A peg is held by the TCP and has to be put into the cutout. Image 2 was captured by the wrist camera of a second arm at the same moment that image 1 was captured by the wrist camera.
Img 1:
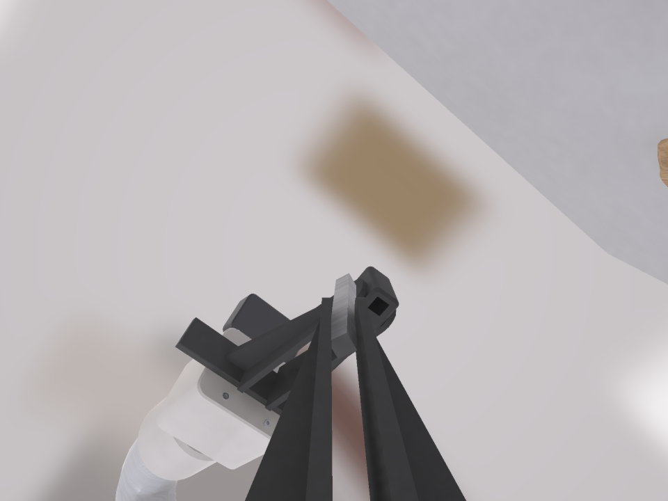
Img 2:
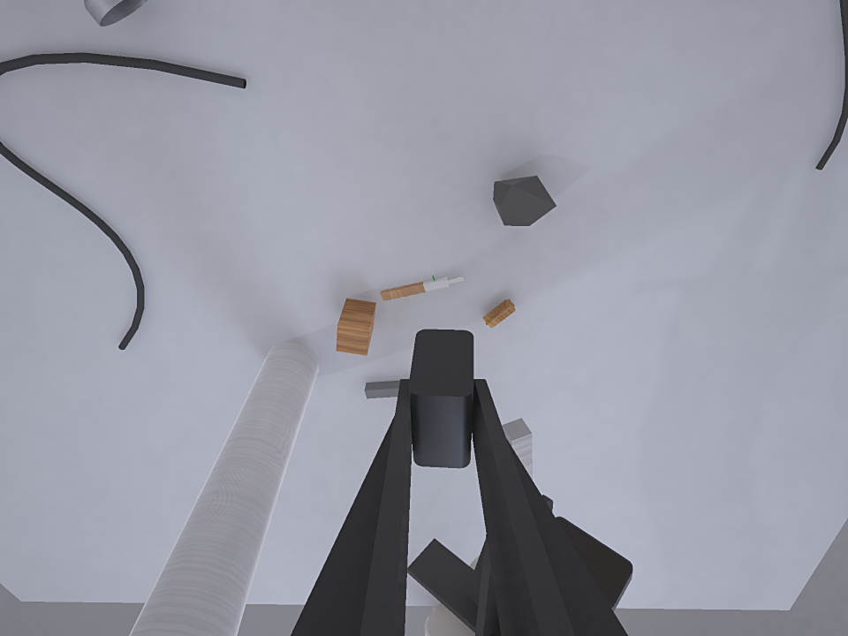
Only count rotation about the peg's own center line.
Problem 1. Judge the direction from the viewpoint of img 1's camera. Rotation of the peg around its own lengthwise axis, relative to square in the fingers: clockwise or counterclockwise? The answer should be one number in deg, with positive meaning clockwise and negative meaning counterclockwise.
-29
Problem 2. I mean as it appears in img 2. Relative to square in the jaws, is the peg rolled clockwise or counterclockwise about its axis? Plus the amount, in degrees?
clockwise, 29°
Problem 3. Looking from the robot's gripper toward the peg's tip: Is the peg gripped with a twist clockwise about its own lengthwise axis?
no
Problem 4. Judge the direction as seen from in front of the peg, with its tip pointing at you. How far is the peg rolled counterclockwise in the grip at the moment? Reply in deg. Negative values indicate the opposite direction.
-29
